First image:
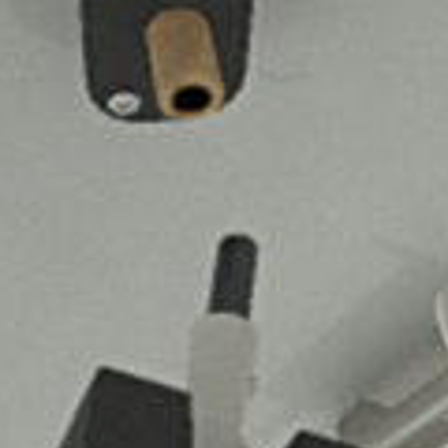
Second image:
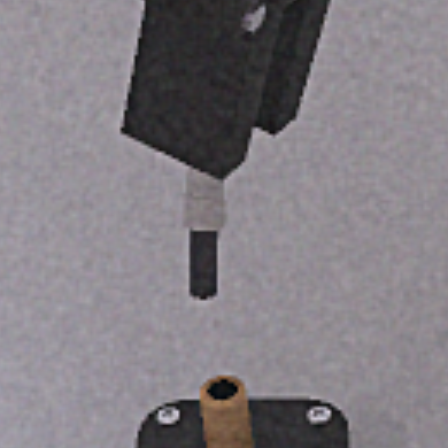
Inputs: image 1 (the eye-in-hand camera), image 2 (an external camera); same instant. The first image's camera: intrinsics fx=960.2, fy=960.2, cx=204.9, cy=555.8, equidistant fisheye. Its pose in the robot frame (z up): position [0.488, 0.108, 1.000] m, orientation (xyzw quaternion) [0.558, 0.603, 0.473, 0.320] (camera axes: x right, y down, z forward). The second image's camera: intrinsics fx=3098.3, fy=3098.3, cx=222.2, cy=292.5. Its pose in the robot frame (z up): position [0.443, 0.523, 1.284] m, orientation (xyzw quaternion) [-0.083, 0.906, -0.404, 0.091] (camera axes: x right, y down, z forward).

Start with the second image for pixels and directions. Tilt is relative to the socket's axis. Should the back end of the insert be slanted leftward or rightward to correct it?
It should be slanted leftward.

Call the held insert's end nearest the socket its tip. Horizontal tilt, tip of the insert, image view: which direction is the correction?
Right

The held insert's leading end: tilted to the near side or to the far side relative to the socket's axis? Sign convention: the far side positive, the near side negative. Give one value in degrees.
-14

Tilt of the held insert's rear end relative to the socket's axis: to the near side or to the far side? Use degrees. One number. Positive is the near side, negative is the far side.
-14

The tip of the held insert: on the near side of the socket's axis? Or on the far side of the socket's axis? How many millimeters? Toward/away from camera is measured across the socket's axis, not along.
1.9 mm to the near side

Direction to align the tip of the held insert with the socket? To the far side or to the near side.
far side
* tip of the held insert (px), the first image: (238, 246)
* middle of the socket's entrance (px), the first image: (191, 99)
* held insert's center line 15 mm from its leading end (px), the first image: (223, 346)
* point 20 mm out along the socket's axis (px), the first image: (214, 211)
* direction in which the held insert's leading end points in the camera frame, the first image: [0.12, -0.89, 0.44]
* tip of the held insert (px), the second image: (203, 293)
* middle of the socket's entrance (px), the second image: (222, 390)
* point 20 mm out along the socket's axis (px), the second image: (211, 307)
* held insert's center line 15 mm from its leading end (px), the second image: (204, 215)
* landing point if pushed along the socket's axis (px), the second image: (217, 397)
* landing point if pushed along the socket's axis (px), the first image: (207, 102)
